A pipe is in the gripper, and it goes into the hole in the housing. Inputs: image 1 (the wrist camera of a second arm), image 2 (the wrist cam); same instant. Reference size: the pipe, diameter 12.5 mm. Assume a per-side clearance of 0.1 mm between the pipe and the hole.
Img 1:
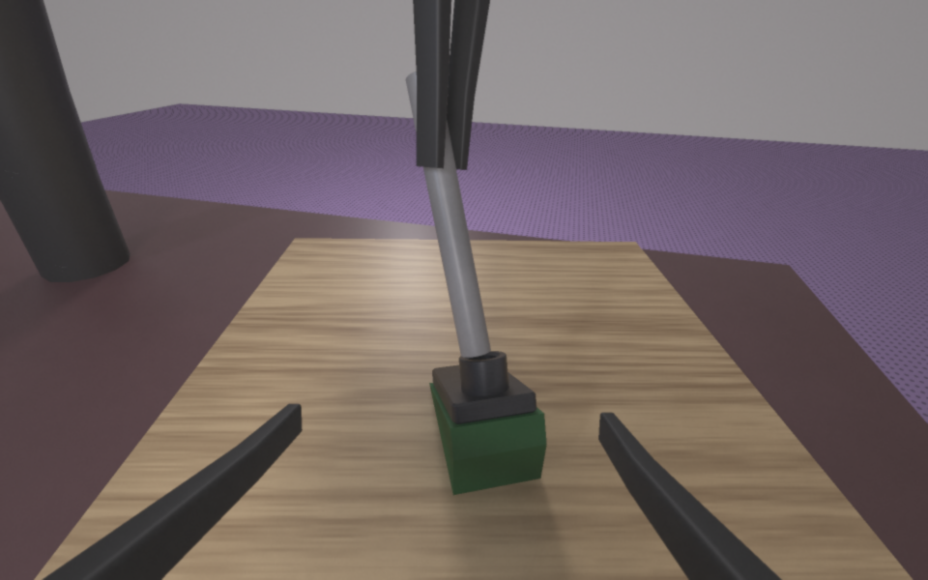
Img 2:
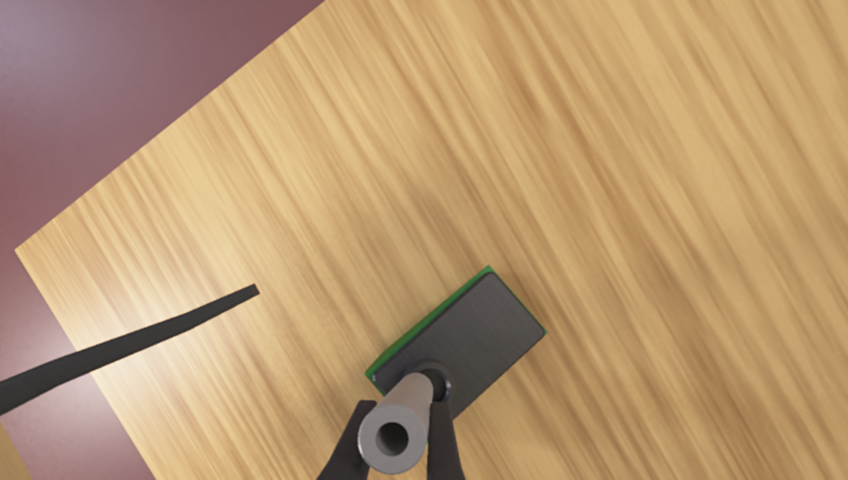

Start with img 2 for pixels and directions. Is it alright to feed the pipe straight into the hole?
No. Swing the pipe's rear end 5.5° right and 3.9° down in the image, pivoting on its tip. Shift the pipe 0.005 m right. Then guide it straight in.
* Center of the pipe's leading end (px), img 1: [475, 352]
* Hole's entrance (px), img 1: [482, 355]
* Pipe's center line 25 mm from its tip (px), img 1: [464, 292]
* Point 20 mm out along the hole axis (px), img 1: [478, 308]
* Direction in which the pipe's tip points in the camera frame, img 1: [0.19, 0.98, 0.11]
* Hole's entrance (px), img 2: [429, 389]
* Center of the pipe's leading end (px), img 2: [415, 390]
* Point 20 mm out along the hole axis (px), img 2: [434, 398]
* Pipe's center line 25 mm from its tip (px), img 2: [412, 396]
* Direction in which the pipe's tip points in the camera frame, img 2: [0.03, 0.17, 0.99]
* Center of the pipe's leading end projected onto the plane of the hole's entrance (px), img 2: [415, 389]
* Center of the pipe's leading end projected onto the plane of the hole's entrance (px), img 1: [476, 358]
